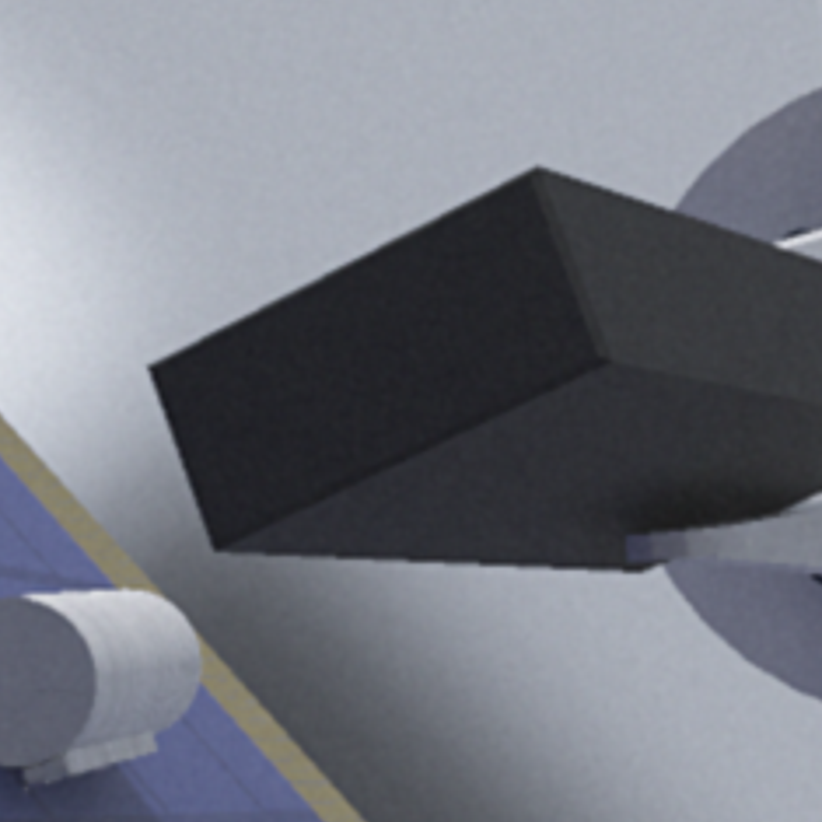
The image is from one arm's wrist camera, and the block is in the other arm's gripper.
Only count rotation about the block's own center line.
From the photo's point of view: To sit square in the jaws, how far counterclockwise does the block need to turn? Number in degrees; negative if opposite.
-18
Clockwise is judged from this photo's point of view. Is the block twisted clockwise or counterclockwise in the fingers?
Counterclockwise
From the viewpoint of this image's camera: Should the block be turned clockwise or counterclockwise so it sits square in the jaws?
Clockwise
